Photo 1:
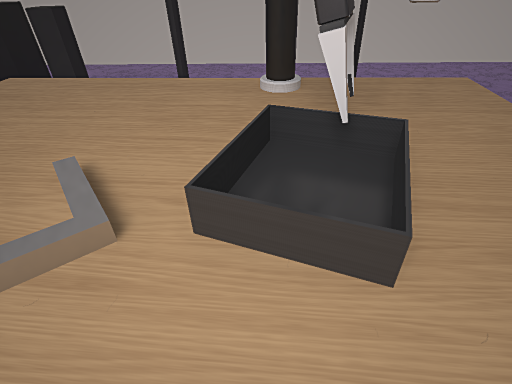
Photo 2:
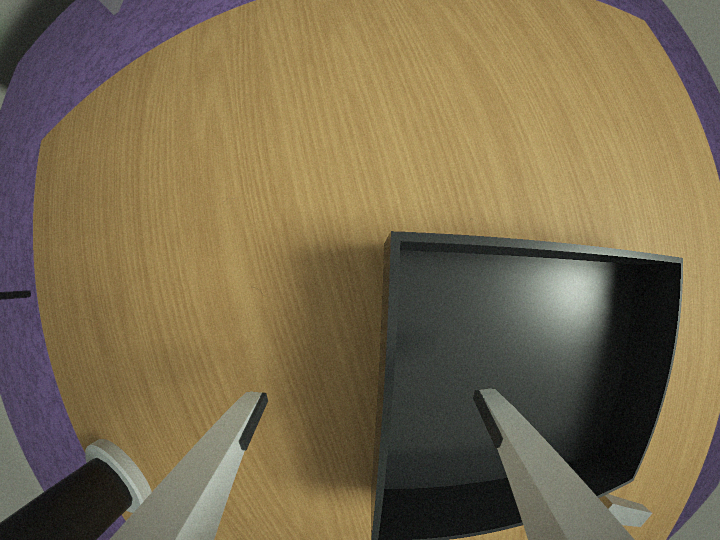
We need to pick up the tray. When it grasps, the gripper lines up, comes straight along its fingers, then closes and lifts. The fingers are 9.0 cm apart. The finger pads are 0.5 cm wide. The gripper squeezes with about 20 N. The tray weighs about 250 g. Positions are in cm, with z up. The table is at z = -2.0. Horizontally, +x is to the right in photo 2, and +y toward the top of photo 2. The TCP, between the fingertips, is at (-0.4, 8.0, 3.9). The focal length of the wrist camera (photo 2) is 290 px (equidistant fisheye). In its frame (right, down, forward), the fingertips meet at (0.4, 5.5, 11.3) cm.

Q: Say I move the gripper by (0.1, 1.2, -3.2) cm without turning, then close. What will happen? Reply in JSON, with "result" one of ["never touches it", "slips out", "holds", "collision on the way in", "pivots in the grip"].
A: {"result": "holds"}

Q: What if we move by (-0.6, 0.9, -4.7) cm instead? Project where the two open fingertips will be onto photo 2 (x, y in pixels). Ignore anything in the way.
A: (283, 349) and (438, 347)

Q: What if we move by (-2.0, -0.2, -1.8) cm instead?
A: (244, 382) and (422, 386)

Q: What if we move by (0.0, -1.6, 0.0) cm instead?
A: (271, 427) and (469, 425)

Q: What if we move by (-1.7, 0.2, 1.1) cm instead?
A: (221, 397) and (441, 404)

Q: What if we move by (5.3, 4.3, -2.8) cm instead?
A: (386, 296) and (545, 290)

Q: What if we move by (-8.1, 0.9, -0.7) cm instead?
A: (141, 353) and (290, 370)

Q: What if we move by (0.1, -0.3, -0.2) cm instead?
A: (271, 402) and (473, 399)
